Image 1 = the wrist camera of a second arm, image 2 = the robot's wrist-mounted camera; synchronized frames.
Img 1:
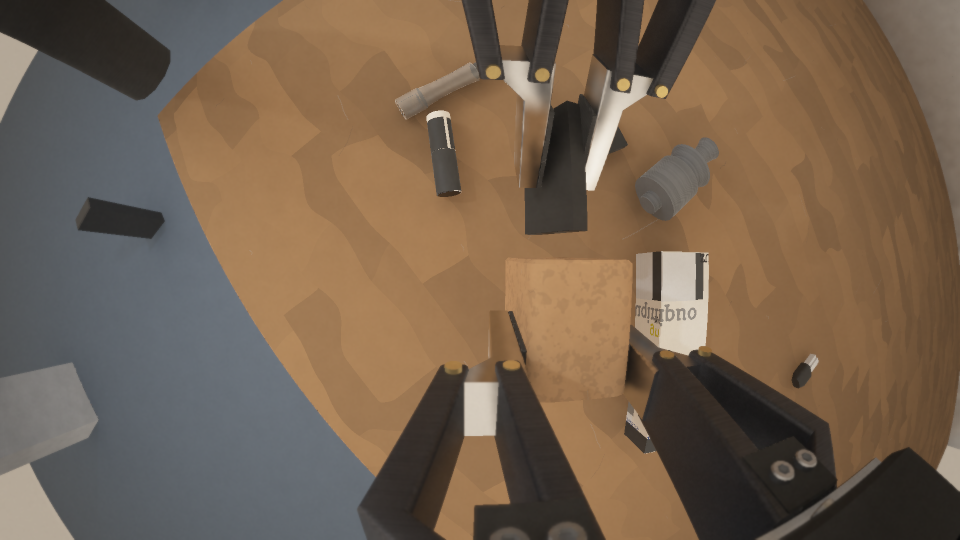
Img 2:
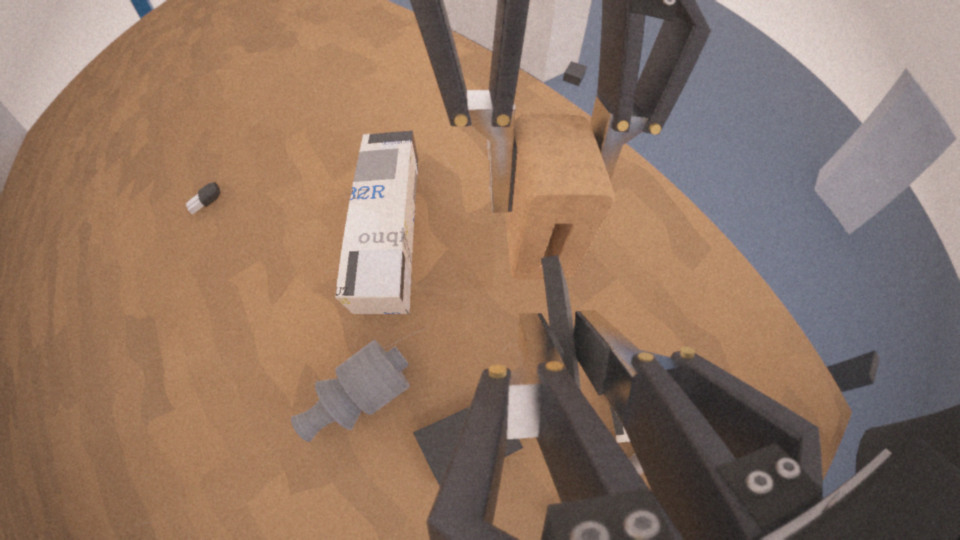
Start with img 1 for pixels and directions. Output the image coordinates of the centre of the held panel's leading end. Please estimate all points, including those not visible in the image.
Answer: [553, 232]
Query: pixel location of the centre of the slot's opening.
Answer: [556, 258]
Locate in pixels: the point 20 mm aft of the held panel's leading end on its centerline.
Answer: [552, 183]
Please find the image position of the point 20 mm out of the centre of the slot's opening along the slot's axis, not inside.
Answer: [556, 206]
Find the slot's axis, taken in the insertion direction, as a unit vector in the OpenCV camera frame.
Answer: [0.00, 1.00, 0.03]
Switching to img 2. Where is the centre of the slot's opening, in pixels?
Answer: [555, 247]
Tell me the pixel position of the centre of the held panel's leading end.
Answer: [555, 273]
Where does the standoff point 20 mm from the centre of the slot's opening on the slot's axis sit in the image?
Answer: [562, 290]
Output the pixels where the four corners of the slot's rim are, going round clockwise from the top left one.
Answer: [555, 224], [573, 224], [555, 265], [540, 265]
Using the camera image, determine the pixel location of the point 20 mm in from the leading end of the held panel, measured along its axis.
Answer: [562, 318]
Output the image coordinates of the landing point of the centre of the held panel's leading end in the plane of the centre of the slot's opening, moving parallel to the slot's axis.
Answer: [552, 253]
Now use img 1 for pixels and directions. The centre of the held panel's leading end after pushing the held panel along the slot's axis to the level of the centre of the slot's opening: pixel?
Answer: [553, 258]
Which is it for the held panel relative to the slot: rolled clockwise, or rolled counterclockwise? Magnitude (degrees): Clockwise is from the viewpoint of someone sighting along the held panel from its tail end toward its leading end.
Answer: 20° counterclockwise
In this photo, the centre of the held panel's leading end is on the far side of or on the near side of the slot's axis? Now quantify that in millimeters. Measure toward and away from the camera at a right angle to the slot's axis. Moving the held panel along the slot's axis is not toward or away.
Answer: 5.1 mm to the far side
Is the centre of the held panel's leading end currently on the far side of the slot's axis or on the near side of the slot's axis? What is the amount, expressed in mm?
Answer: 5.1 mm to the far side
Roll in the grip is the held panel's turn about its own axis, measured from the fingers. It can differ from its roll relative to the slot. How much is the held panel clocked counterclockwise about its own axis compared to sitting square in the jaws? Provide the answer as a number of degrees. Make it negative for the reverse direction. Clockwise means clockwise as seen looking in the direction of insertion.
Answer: 20
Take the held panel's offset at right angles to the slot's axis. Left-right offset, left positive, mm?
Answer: 1.1 mm
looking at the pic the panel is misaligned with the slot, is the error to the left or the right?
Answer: to the left
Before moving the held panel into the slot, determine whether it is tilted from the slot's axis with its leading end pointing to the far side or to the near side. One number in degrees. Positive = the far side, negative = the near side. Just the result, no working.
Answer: 0
